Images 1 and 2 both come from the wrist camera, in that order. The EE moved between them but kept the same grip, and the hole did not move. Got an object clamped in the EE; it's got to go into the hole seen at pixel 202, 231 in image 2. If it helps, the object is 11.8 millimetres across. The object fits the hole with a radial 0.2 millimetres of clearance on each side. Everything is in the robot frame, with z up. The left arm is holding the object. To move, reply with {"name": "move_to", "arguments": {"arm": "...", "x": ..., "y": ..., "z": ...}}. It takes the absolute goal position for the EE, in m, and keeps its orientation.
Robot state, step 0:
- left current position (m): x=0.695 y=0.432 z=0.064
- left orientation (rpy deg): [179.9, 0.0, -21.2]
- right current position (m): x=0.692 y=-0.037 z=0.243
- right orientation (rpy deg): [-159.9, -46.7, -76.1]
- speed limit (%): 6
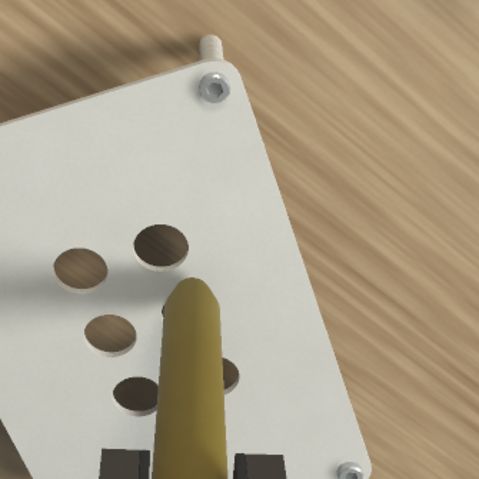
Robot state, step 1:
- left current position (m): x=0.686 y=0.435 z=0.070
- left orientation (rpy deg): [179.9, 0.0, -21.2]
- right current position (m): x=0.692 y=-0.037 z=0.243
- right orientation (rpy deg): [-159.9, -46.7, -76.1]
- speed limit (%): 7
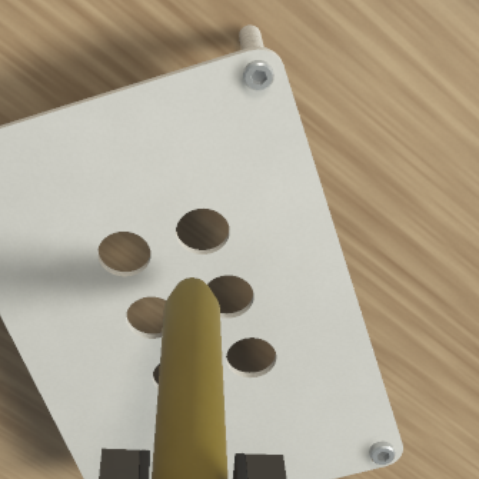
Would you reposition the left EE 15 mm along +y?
{"name": "move_to", "arguments": {"arm": "left", "x": 0.686, "y": 0.450, "z": 0.070}}
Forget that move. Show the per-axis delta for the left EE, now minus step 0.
x=-0.009 y=0.003 z=0.006
